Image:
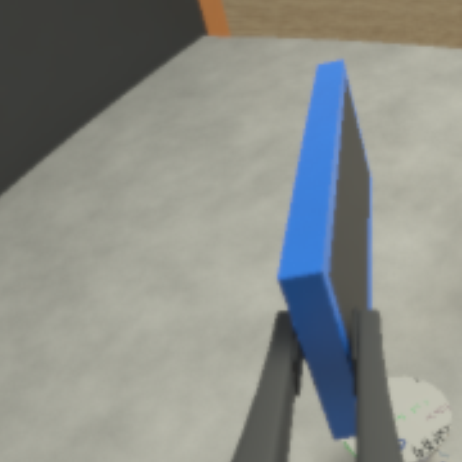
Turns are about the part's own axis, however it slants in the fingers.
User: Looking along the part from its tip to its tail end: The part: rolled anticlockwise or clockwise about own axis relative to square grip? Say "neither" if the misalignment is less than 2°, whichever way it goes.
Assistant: Clockwise

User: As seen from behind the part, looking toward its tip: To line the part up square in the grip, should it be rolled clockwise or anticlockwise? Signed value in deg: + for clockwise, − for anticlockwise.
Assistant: 11

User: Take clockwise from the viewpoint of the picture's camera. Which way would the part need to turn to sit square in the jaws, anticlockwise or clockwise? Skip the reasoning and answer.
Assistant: Clockwise

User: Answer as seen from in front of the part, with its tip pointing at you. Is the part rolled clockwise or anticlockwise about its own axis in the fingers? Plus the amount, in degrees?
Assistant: 11° clockwise
